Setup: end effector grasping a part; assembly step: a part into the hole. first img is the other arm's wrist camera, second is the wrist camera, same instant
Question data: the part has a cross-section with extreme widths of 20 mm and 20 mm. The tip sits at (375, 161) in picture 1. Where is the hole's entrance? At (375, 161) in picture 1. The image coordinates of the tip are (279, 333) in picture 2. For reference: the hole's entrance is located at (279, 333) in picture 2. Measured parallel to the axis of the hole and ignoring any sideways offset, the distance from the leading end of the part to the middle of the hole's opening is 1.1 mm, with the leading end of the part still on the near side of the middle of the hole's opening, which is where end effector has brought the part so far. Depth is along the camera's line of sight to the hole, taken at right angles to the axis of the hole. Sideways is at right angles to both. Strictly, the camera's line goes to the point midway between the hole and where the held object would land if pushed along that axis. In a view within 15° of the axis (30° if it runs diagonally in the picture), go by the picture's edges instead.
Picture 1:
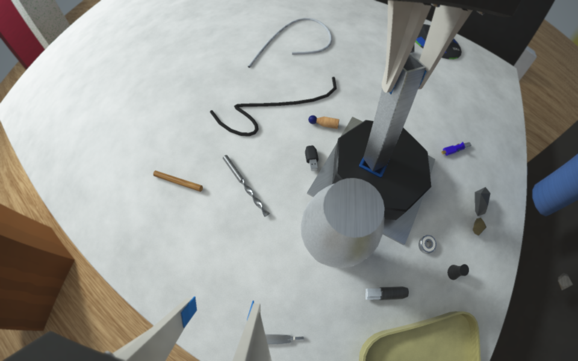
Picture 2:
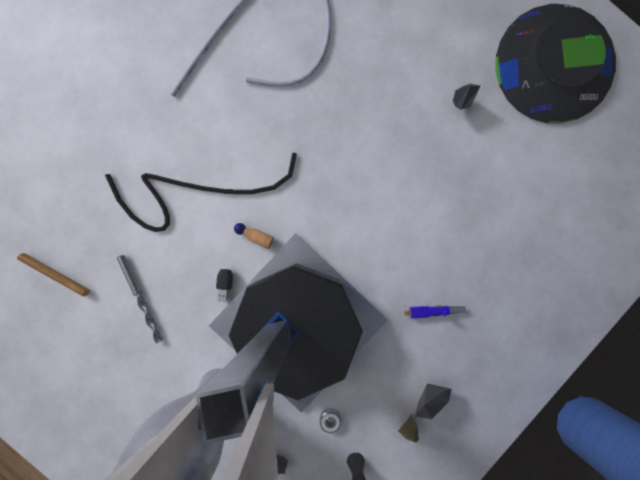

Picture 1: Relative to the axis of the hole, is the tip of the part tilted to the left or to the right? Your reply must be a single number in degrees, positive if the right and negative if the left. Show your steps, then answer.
Tip at (375, 161)
50 mm back along its center line: (385, 131)
If it were straight, that would be at (388, 135)
The difference has a component of 4.3 px to the left
At about 1.09 px/mm, that's 4.3 / 1.09 = 3.9 mm
Its back end leans asin(3.9 / 50) = 4° that way, so its tip points to the right
Final answer: 4
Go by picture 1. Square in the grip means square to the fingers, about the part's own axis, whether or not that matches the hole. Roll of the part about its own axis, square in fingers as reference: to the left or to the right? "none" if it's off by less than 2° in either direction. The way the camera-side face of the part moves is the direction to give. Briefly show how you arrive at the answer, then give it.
Across its tip, its midline runs from (370, 154) to (380, 168)
Square in the fingers, that would run from (371, 153) to (378, 168)
So it's rolled about 12° to the right
Final answer: Right
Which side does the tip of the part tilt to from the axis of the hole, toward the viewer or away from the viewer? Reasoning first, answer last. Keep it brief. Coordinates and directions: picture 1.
If it were straight, the part would be seen about 33° from end-on
It's seen about 35° from end-on
Its back end leans 35 - 33 = 2° away from the viewer, so its tip points toward the viewer
Final answer: Toward
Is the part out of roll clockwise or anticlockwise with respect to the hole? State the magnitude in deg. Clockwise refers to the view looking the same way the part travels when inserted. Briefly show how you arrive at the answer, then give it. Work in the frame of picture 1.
Across its tip, its midline runs from (370, 154) to (380, 168)
Matched to the hole, that would run from (366, 157) to (383, 165)
So it's rolled about 34° clockwise
Final answer: Clockwise, 34°
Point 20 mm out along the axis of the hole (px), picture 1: (380, 152)
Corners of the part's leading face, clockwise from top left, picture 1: (362, 157), (377, 150), (387, 164), (372, 171)
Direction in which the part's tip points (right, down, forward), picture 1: [0.08, 0.48, 0.88]
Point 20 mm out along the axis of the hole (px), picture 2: (275, 341)
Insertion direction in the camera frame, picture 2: [0.00, 0.00, 1.00]
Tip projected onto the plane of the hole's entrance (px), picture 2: (279, 333)
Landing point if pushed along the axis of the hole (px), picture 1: (375, 161)
